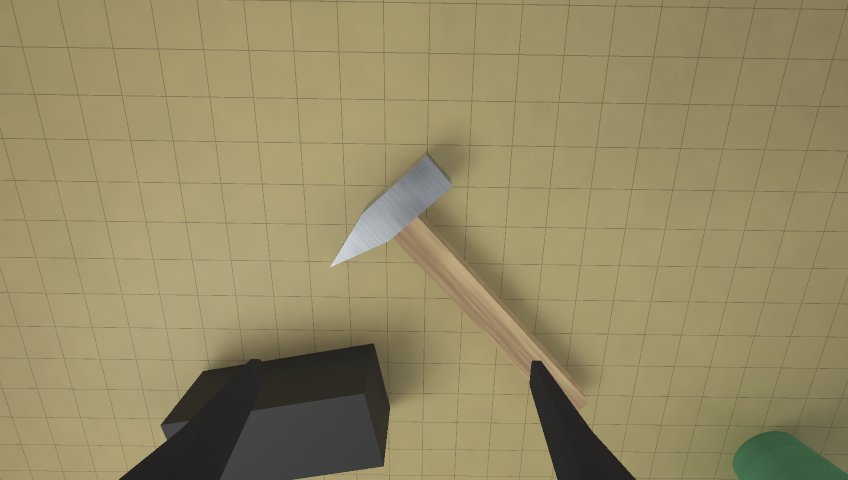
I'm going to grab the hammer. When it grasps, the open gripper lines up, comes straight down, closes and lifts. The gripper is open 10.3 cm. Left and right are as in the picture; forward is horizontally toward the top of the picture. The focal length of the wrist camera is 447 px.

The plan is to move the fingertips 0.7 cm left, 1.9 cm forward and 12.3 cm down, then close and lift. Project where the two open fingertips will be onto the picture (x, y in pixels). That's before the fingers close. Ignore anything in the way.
(314, 229) and (477, 230)

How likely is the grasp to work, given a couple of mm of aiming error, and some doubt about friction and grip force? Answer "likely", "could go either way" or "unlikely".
could go either way
